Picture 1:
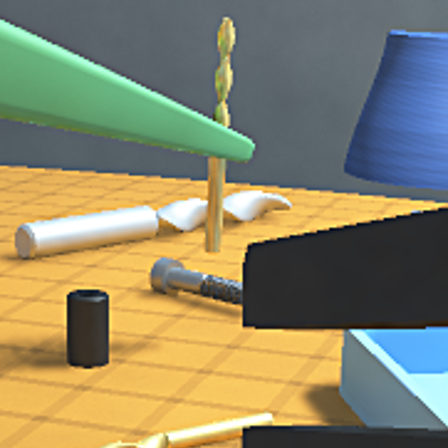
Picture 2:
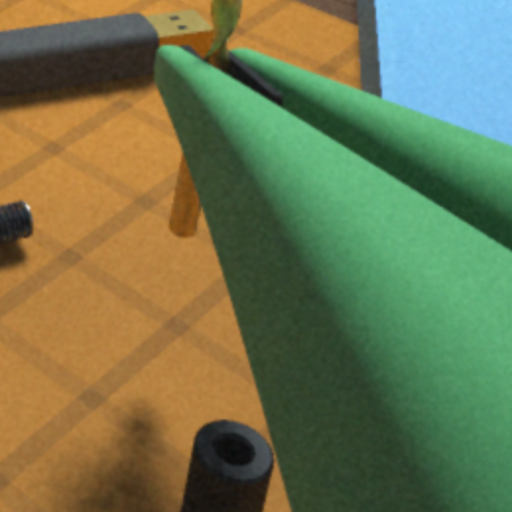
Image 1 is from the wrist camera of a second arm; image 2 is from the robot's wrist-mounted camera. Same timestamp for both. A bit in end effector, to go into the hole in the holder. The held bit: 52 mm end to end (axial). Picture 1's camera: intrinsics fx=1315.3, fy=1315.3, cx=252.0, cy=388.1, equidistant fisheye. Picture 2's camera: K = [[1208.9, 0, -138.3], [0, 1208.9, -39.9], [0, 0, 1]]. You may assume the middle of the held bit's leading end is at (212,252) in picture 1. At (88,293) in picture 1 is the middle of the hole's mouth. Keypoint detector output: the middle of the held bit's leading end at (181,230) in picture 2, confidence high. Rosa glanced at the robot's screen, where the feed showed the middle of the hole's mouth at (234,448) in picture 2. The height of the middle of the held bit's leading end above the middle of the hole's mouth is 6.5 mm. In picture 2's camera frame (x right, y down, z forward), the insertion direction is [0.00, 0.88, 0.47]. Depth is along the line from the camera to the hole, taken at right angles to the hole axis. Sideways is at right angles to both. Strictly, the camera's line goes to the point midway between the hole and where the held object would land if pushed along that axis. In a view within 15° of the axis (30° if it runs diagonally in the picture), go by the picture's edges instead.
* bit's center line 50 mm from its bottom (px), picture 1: (226,27)
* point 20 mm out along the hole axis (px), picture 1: (88,201)
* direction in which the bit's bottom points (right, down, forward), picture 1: [-0.07, 0.94, 0.34]
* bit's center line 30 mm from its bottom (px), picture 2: (219,40)
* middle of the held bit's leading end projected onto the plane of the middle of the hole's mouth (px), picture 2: (175,267)
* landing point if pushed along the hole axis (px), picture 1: (211,280)
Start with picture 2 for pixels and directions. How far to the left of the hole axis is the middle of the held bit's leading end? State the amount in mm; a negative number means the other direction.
11
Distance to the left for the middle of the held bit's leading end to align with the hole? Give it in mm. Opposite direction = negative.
-11
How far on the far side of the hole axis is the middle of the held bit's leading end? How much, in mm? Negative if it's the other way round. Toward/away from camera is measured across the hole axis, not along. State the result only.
28
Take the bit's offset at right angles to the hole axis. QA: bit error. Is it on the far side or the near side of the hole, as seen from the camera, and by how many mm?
Far side, 28 mm
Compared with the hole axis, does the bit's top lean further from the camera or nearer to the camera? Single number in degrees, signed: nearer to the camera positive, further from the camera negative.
-2
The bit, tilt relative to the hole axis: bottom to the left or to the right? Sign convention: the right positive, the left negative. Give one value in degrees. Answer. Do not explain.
-1
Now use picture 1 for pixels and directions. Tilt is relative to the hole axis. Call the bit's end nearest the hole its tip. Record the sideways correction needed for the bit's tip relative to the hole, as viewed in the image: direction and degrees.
Right, 2°
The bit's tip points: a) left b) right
a
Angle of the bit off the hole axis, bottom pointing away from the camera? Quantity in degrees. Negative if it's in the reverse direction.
1
